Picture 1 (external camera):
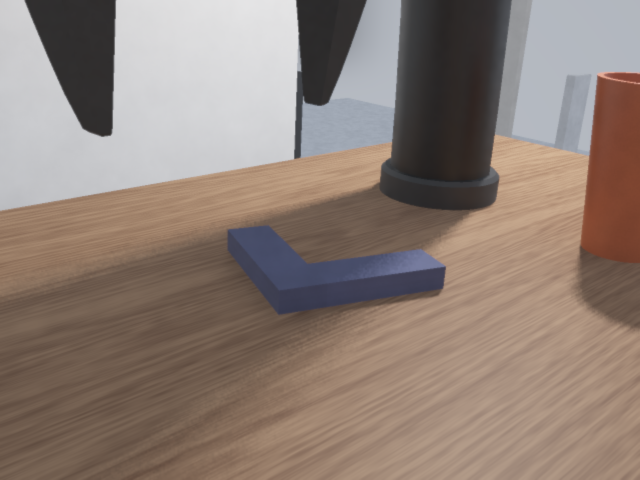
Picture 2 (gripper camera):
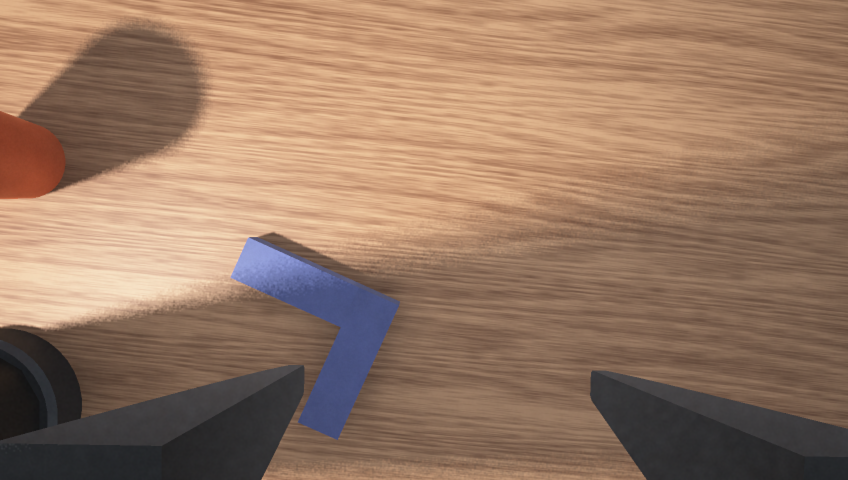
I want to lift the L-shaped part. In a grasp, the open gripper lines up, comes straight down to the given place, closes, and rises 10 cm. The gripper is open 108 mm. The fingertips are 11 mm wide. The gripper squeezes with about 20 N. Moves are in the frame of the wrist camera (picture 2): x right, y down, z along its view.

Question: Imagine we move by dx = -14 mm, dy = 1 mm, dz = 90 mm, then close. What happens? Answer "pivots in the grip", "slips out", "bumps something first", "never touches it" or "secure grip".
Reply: secure grip
